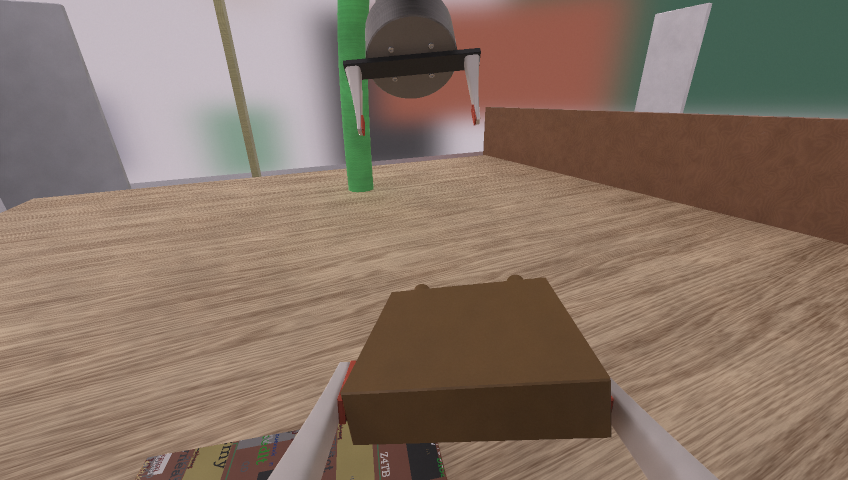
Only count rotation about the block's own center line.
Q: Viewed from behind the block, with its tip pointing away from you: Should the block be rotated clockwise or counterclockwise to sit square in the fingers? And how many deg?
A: 9° clockwise
